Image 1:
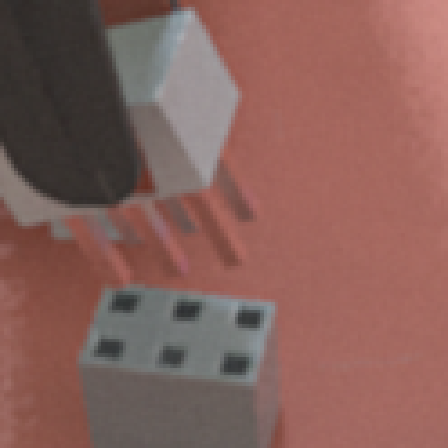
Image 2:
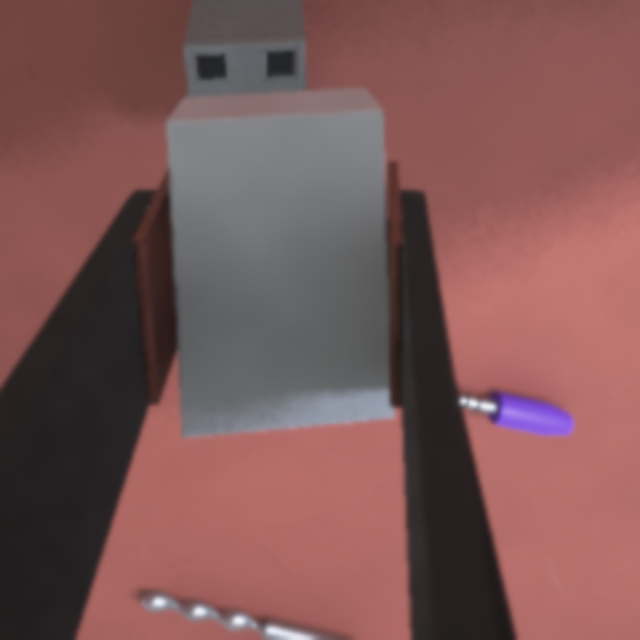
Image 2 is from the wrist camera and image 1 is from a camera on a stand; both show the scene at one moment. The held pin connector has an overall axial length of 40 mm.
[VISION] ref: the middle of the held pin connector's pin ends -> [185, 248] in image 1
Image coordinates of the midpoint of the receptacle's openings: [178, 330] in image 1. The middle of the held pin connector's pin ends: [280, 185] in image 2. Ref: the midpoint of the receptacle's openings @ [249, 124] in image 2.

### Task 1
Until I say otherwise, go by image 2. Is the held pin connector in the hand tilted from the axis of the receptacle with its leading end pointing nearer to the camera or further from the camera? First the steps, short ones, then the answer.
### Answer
Leading end at [280, 185]
30 mm back along its center line: [282, 244]
If it were straight, that would be at [280, 327]
The difference has a component of 69.1 px nearer to the camera
At about 5.83 px/mm, that's 69.1 / 5.83 = 11.9 mm
Its rear end leans asin(11.9 / 30) = 23° that way, so its leading end points further from the camera
=> further
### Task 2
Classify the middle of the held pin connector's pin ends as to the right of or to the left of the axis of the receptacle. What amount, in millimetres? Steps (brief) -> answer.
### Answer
Leading end at [280, 185], receptacle at [249, 124]
Gap along the axis ≈ 16.5 mm
Pushed straight in, it lands at [279, 129]
Its miss has a component of 29.9 px to the right
Scale that way ≈ 5.51 px/mm
Offset = 29.9 / 5.51 = 5.4 mm
=> 5.4 mm right
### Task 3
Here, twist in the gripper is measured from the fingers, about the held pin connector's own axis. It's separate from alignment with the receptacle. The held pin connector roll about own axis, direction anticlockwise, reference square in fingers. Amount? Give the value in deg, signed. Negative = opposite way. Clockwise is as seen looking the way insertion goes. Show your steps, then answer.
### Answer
Across its leading end, its midline runs from [232, 188] to [327, 182]
Square in the fingers, that would run from [232, 187] to [327, 184]
So it's rolled about 2° anticlockwise
=> 2
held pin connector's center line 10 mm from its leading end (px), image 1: [161, 208]
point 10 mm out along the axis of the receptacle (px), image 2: [248, 157]
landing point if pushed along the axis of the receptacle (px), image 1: [191, 311]
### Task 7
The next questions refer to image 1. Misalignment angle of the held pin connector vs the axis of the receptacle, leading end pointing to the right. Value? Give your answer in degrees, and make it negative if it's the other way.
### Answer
22
